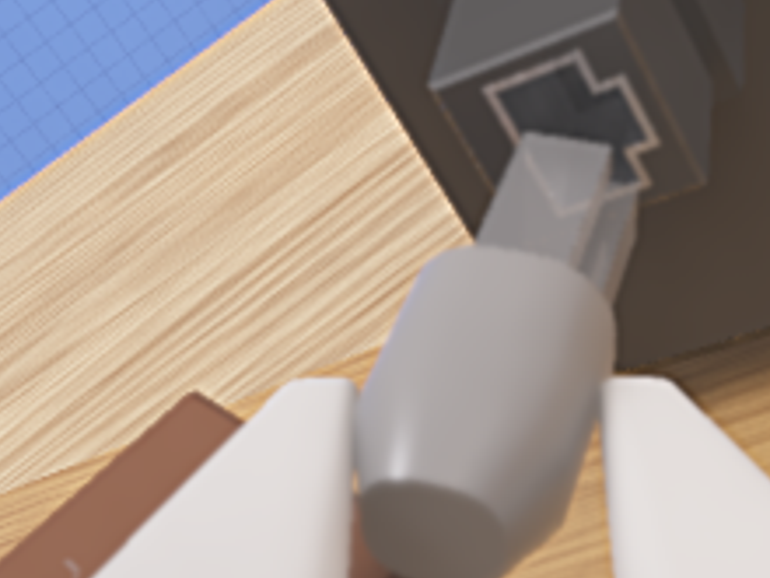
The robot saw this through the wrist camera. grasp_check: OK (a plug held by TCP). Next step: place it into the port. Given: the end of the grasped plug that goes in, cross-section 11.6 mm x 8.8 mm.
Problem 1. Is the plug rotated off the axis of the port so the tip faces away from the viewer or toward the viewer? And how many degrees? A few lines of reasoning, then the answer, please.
Tip at (566, 199)
30 mm back along its center line: (453, 482)
If it were straight, that would be at (521, 473)
The difference has a component of 24.8 px away from the viewer
At about 11.19 px/mm, that's 24.8 / 11.19 = 2.2 mm
Its tail end leans asin(2.2 / 30) = 4° that way, so its tip points toward the viewer
So: 4° toward

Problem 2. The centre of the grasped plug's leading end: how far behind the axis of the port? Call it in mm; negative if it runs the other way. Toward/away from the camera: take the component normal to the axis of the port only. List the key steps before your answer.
Tip at (566, 199), port at (568, 137)
Gap along the axis ≈ 8.3 mm
Pushed straight in, it lands at (576, 140)
Its miss has a component of 1.8 px away from the viewer
Scale that way ≈ 10.54 px/mm
Offset = 1.8 / 10.54 = 0.2 mm
So: +0.2

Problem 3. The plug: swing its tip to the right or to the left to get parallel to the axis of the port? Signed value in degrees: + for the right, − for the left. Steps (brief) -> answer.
Tip at (566, 199)
30 mm back along its center line: (453, 482)
If it were straight, that would be at (521, 473)
The difference has a component of 65.4 px to the left
At about 15.83 px/mm, that's 65.4 / 15.83 = 4.1 mm
Its tail end leans asin(4.1 / 30) = 8° that way, so its tip points to the right
So: -8

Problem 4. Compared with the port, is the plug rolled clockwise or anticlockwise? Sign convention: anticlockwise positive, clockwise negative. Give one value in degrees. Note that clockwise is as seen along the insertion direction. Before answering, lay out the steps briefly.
Across its tip, its midline runs from (510, 189) to (622, 208)
Matched to the port, that would run from (517, 212) to (617, 185)
So it's rolled about 28° clockwise
So: -28

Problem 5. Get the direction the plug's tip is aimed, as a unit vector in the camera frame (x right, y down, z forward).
[0.29, -0.66, 0.69]

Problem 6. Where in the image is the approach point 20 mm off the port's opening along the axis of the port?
(542, 290)
